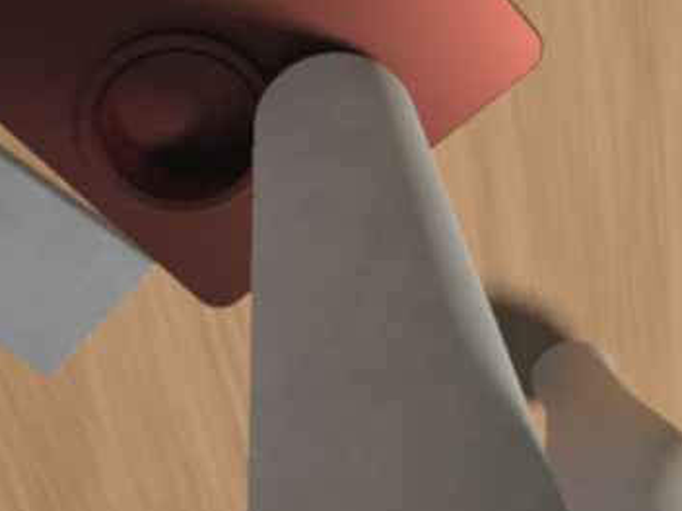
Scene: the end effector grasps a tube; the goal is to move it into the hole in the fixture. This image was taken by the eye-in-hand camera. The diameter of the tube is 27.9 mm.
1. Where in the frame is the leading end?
(335, 129)
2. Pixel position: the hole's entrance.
(179, 133)
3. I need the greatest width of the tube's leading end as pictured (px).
162 px
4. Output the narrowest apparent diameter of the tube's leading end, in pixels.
146 px
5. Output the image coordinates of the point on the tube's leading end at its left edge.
(254, 128)
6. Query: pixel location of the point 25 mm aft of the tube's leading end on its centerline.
(346, 197)
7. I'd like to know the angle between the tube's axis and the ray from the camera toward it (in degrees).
24 deg
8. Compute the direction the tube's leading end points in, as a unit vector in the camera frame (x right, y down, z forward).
[0.00, -0.41, 0.91]
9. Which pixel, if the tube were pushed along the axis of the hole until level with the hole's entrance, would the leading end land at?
(334, 126)
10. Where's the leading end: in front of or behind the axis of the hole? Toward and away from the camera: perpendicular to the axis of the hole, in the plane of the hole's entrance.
in front
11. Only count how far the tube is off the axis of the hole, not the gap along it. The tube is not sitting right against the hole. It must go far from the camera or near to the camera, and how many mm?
Far from the camera, by 2 mm.
